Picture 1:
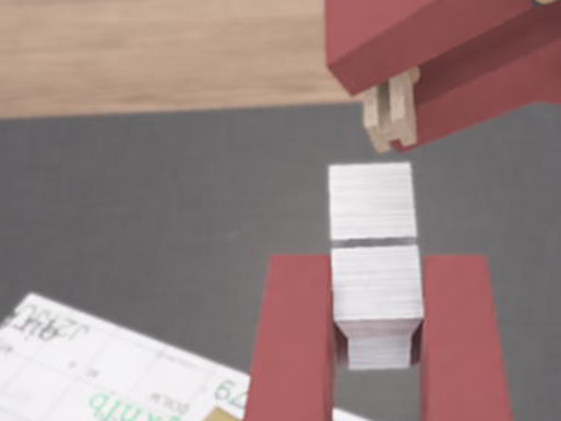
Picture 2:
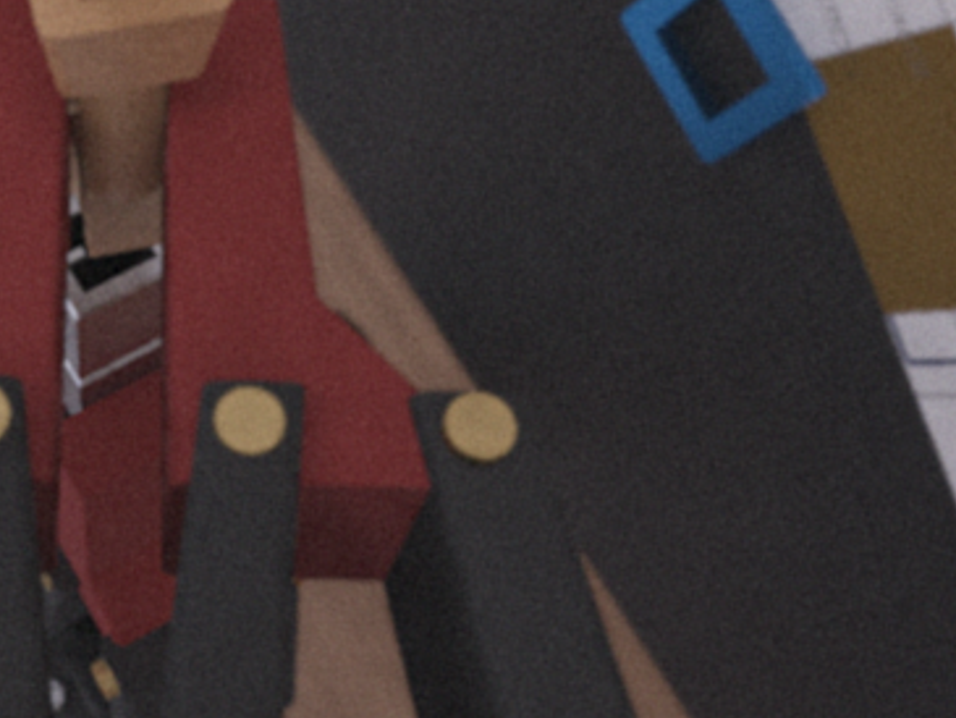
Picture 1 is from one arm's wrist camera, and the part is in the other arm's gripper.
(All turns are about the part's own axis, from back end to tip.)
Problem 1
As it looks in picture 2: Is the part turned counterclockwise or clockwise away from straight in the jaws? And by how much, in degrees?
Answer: counterclockwise, 12.2°
